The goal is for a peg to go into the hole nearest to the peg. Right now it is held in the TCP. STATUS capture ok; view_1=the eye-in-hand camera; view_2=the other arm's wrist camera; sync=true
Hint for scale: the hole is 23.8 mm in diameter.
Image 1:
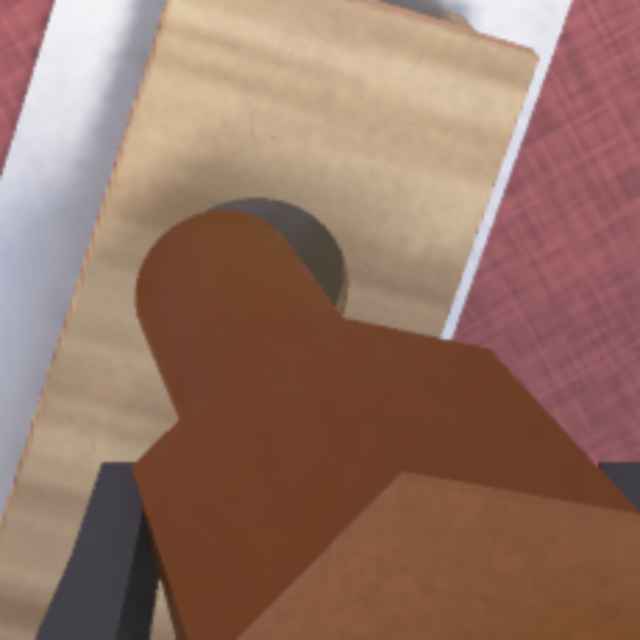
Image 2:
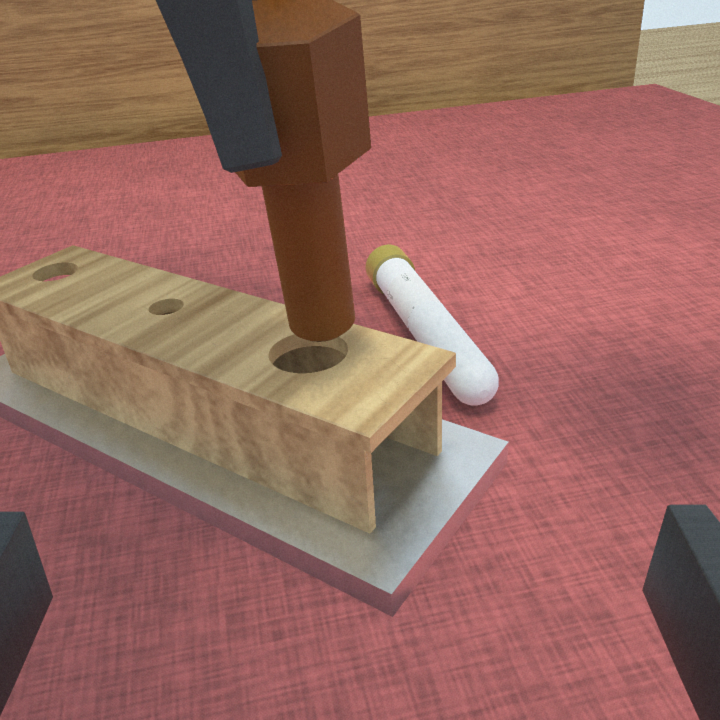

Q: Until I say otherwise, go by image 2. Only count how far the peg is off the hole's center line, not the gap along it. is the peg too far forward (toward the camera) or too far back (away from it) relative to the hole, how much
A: too far back, 3.3 mm
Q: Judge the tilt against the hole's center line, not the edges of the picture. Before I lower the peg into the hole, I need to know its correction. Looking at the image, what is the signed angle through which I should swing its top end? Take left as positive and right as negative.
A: -3°
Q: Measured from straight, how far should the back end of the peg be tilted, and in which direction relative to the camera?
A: 9°, away from the camera
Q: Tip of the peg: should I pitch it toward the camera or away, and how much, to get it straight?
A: Toward, 9°
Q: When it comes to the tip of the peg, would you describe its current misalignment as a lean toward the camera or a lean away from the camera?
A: Away
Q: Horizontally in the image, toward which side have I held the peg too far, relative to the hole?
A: The right.
